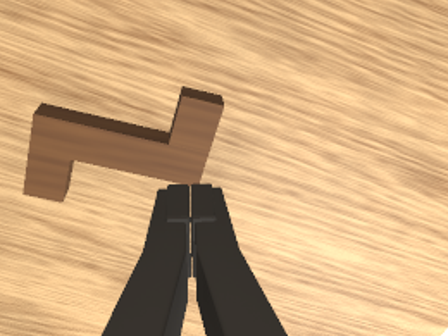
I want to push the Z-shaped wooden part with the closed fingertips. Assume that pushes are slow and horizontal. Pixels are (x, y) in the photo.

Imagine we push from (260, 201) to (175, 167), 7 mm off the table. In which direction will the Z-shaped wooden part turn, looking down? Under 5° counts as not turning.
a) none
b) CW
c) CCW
a

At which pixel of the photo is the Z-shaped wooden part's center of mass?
(120, 145)
